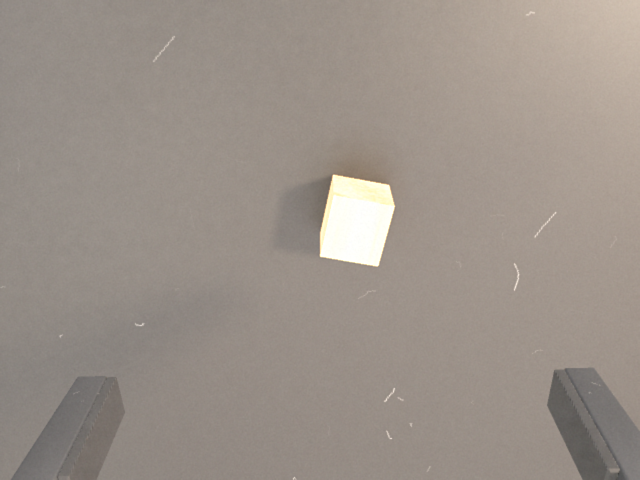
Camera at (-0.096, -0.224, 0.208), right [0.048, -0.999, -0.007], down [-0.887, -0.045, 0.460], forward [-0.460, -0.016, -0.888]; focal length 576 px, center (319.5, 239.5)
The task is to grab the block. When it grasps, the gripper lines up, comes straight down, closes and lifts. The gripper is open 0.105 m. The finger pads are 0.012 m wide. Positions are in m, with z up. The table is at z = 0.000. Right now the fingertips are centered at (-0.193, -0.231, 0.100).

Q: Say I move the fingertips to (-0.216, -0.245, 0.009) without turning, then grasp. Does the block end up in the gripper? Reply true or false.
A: false
